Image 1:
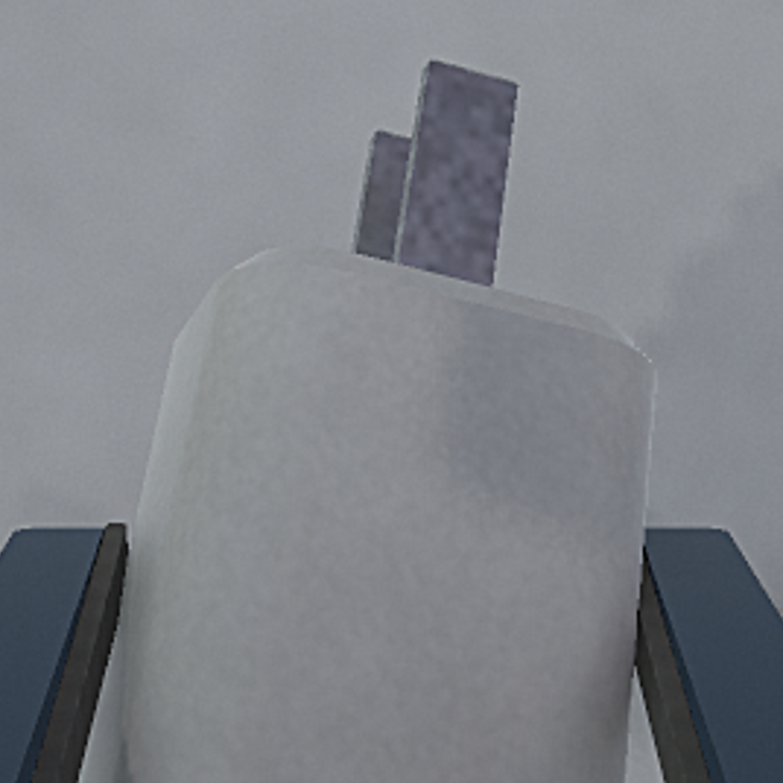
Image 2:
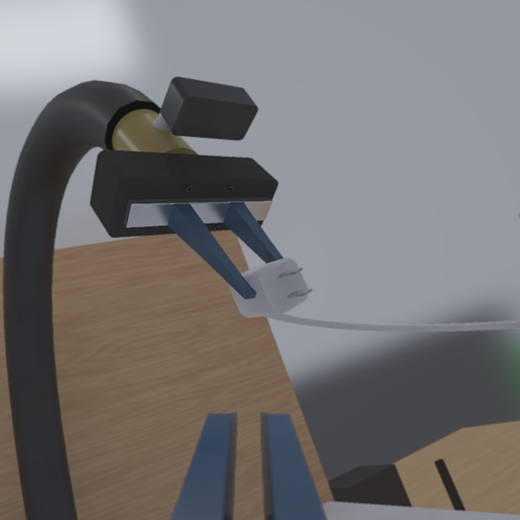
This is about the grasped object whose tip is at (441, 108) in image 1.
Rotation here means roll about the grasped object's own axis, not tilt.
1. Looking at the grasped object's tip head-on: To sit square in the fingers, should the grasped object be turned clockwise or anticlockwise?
Clockwise
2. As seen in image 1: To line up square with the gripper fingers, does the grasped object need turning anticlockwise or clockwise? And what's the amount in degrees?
16° anticlockwise
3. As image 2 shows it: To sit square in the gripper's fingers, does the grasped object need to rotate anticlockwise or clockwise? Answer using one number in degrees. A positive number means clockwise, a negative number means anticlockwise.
+16
